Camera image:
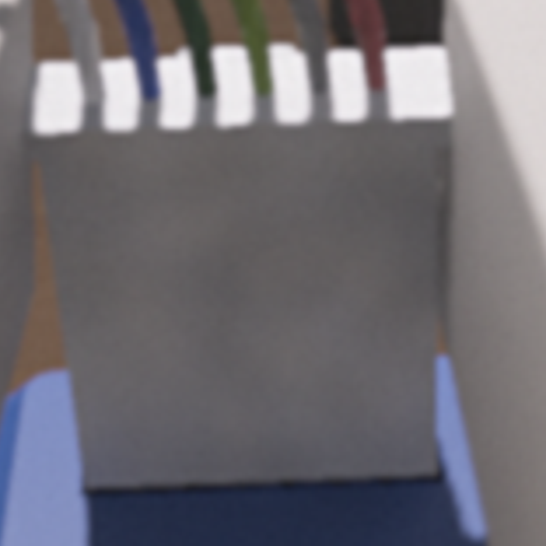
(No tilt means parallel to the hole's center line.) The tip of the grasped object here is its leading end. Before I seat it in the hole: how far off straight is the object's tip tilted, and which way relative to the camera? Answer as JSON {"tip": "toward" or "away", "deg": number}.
{"tip": "away", "deg": 5.0}

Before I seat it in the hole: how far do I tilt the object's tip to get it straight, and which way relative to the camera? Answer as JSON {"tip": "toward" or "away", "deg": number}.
{"tip": "toward", "deg": 5.0}

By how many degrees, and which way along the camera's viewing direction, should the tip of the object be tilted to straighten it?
5.0° toward the camera
